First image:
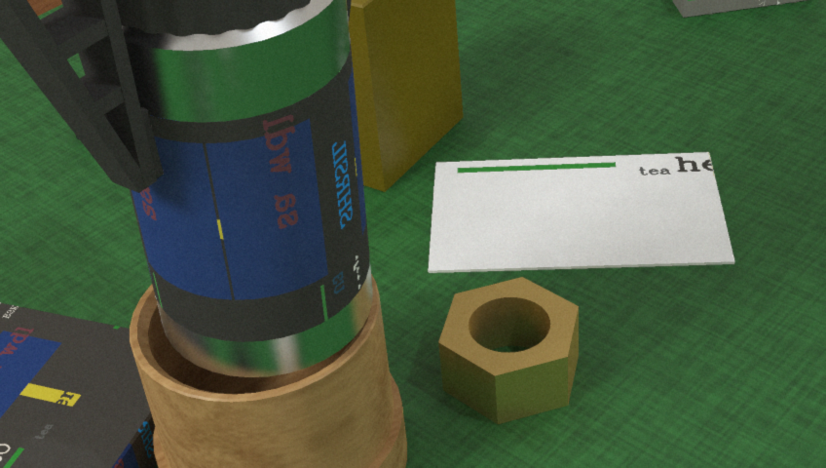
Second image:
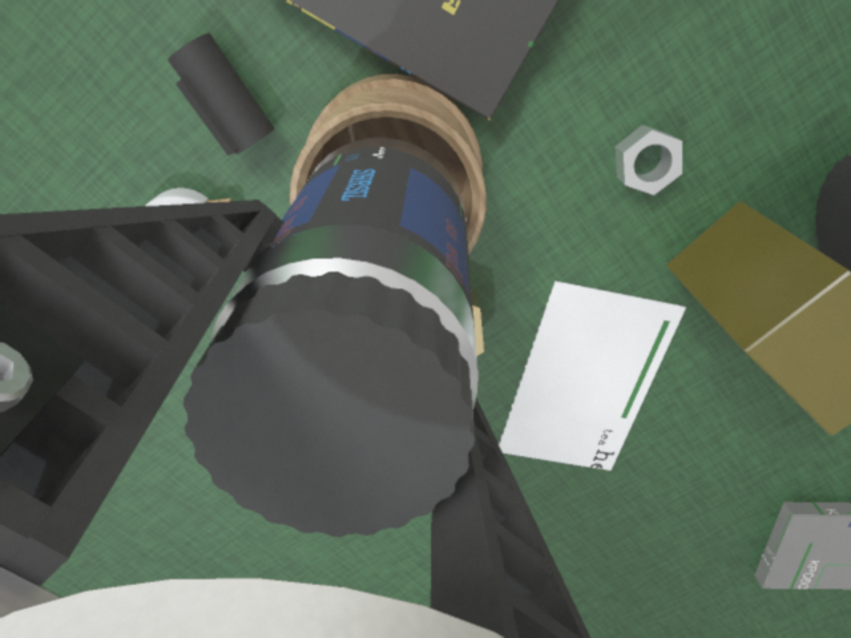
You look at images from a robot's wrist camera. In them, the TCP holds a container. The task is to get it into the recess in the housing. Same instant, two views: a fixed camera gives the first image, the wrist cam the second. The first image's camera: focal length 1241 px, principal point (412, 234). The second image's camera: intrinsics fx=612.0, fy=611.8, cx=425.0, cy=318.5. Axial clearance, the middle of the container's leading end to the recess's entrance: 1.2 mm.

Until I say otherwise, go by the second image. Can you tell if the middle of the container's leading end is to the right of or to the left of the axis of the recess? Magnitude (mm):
Left, 0.7 mm
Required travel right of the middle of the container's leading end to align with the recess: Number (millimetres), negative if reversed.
0.7
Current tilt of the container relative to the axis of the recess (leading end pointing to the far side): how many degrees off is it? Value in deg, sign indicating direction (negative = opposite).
-2
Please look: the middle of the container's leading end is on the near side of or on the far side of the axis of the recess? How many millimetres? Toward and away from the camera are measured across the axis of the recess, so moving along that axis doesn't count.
Far side, 3.4 mm
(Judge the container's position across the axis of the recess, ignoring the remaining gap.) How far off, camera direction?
3.4 mm too far from the camera.
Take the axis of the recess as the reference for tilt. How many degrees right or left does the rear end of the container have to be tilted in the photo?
2° right.
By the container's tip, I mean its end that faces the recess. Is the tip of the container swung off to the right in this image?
Yes.
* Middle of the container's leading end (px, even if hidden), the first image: (268, 307)
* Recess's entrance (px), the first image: (254, 309)
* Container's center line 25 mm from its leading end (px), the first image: (254, 218)
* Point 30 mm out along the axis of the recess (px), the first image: (230, 200)
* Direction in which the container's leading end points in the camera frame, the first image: [0.05, 0.77, 0.64]
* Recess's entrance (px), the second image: (388, 206)
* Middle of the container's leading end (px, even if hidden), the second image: (383, 218)
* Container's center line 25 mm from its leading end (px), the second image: (374, 254)
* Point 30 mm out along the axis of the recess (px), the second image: (382, 244)
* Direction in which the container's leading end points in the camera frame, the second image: [0.03, -0.50, 0.87]
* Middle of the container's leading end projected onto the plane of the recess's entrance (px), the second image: (384, 217)
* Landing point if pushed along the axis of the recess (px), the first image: (269, 311)
